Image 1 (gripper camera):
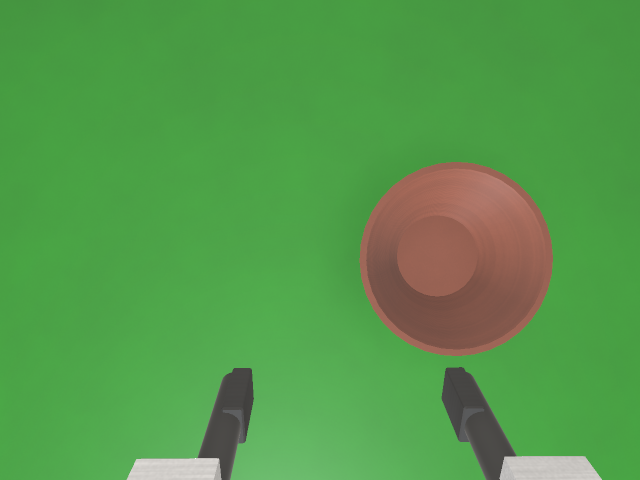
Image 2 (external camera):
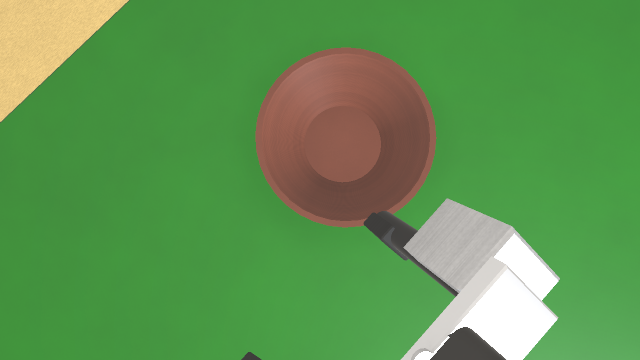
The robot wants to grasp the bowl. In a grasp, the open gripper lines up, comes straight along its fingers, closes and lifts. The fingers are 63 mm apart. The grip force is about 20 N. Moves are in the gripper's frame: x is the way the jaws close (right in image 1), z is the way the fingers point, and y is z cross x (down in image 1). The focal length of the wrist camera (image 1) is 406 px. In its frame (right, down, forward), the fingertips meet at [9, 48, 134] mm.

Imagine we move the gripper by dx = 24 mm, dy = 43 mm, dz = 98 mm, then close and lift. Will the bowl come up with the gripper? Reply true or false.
false
